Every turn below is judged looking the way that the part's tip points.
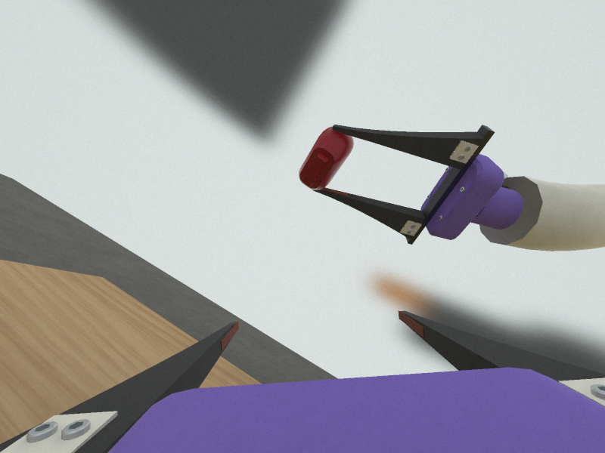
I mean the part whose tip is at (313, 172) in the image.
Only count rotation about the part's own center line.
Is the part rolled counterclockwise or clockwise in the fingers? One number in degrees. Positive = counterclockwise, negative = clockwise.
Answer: 13
